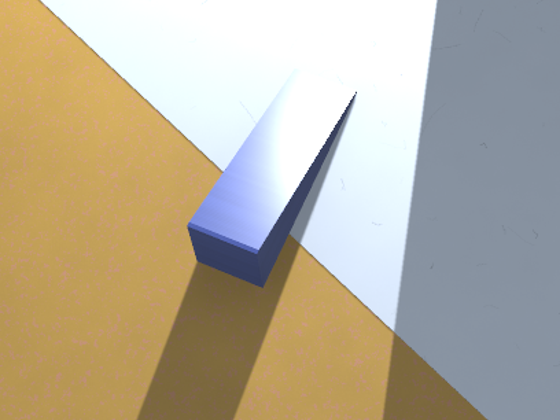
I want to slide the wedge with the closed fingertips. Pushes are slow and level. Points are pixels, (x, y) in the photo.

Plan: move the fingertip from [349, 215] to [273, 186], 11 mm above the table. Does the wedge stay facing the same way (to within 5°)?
No.
